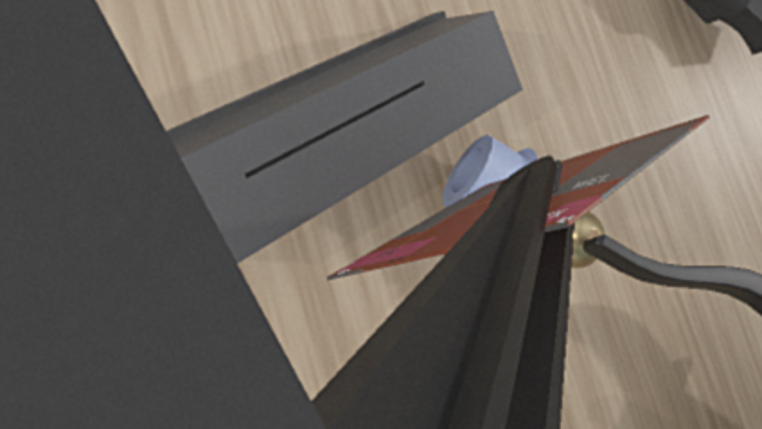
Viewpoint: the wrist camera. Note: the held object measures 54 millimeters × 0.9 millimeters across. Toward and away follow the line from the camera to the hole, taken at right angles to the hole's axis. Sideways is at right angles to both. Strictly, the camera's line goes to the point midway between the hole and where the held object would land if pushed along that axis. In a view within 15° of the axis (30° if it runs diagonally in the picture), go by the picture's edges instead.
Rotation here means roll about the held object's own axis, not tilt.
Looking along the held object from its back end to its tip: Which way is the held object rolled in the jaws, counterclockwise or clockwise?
Clockwise
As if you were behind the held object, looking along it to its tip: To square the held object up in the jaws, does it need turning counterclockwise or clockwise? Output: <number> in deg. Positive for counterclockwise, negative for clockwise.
+8
